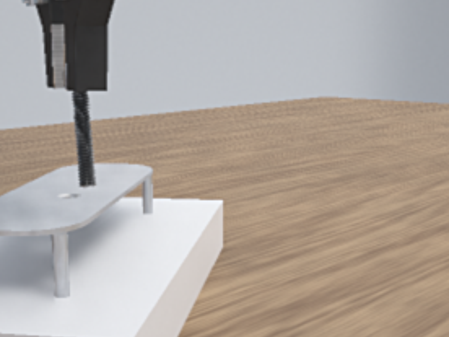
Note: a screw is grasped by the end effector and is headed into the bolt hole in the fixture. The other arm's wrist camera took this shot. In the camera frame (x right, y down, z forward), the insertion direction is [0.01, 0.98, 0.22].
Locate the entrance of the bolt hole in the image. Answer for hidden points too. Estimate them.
(69, 195)
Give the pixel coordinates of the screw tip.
(87, 185)
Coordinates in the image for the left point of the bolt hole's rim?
(60, 196)
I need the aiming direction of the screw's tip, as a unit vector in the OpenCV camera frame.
[0.05, 0.97, 0.23]
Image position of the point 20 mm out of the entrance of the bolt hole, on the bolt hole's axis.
(66, 144)
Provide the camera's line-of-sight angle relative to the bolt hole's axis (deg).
78
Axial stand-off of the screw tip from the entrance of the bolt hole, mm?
11.4 mm
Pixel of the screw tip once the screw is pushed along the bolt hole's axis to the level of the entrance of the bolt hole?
(89, 219)
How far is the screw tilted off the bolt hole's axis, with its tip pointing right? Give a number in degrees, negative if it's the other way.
2
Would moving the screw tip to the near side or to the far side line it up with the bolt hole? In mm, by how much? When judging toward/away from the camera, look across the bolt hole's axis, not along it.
Hard to tell from this view: probably between 31.0 mm to the far side and 45.0 mm to the far side. A closer look or another angle would help.
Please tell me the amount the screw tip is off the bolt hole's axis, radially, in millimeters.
39.9
